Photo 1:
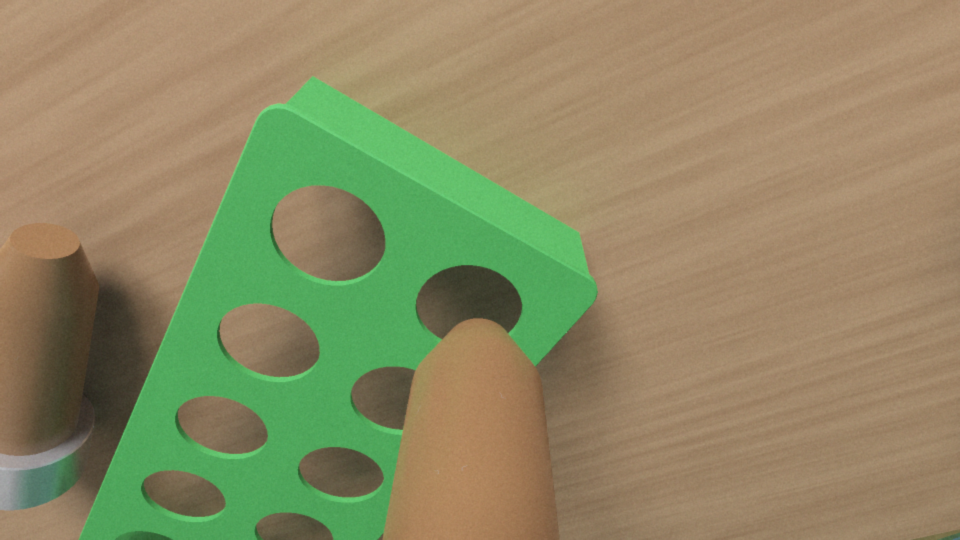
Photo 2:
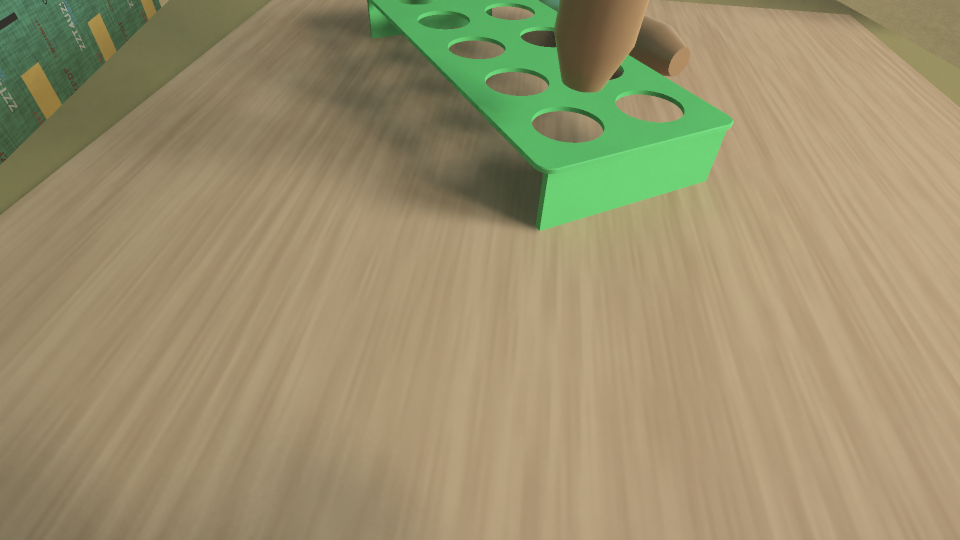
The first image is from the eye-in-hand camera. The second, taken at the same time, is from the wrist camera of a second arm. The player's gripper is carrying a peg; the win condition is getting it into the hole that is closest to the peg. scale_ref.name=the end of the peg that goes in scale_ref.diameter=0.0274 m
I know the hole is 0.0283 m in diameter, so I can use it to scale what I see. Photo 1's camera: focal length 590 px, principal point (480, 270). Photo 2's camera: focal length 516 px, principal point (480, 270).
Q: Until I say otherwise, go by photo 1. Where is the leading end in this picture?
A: (478, 345)
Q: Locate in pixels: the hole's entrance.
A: (468, 310)
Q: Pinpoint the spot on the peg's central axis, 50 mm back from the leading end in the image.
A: (471, 531)
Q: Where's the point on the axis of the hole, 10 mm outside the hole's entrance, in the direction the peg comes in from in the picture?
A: (467, 334)
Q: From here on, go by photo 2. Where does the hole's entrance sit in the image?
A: (567, 123)
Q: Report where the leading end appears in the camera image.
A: (582, 82)
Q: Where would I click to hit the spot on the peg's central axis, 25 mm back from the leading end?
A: (601, 8)
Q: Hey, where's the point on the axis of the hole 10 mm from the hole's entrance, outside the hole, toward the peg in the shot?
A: (571, 99)
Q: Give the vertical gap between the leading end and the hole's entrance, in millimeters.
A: 18.9 mm
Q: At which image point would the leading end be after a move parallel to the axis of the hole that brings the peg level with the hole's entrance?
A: (573, 129)
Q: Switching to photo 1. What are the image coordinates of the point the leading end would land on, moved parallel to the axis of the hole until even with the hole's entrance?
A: (480, 298)
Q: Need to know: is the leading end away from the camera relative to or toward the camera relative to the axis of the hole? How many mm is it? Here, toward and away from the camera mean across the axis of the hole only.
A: toward, 4.0 mm
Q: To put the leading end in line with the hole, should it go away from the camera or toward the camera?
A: away
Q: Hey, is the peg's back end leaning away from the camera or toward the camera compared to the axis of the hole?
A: toward
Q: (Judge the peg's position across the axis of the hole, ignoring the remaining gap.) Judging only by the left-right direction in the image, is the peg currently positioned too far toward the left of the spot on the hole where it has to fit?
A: No
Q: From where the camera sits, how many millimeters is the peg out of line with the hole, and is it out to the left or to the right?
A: 2.8 mm, to the right
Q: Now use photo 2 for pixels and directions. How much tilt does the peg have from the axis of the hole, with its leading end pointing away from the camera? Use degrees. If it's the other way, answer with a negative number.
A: 2
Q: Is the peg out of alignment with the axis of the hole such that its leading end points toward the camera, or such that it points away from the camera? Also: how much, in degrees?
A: away, 2°
